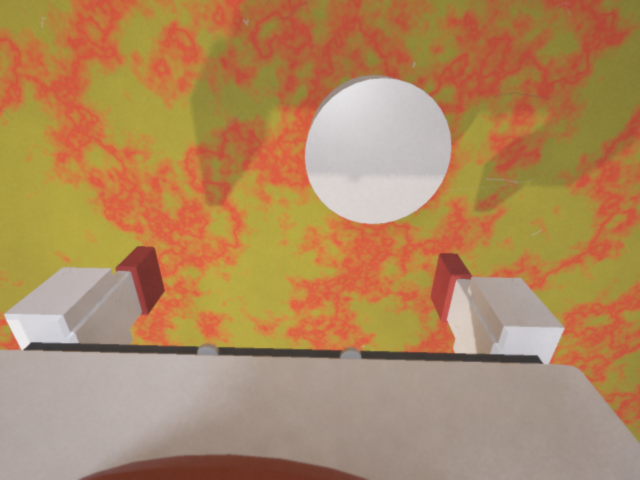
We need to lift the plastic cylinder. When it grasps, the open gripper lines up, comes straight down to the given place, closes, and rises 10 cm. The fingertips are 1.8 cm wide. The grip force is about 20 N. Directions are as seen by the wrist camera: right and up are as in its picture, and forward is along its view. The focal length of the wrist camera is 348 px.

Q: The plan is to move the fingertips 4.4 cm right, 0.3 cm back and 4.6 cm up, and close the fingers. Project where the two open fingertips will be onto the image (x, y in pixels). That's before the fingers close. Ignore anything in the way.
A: (274, 147) and (555, 153)

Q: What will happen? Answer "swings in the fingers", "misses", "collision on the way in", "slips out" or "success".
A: success
